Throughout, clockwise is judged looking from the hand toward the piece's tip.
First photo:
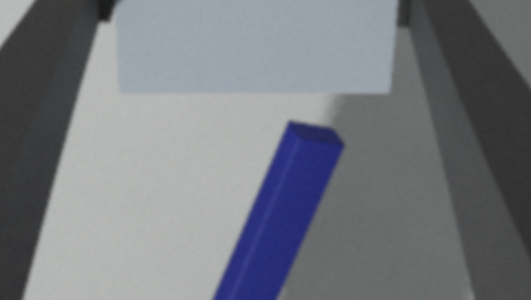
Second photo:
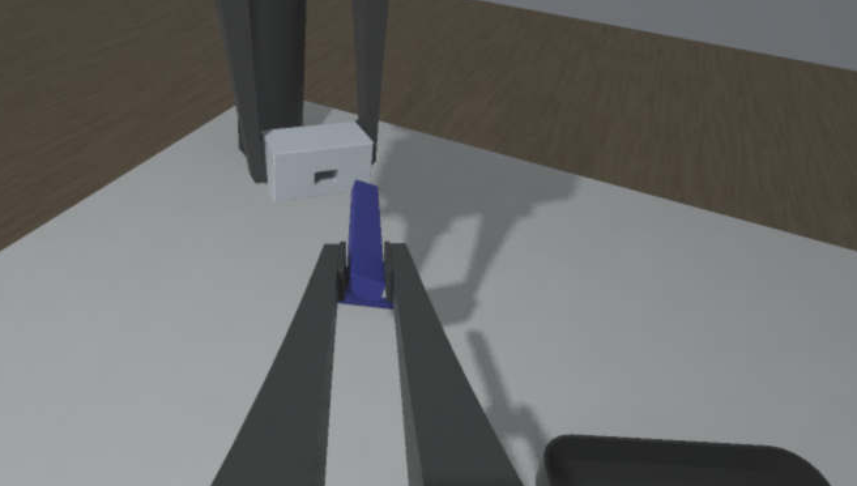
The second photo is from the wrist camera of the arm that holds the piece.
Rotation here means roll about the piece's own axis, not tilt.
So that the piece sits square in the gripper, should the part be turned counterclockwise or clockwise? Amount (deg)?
Counterclockwise, 18.6°
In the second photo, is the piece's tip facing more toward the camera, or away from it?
Away
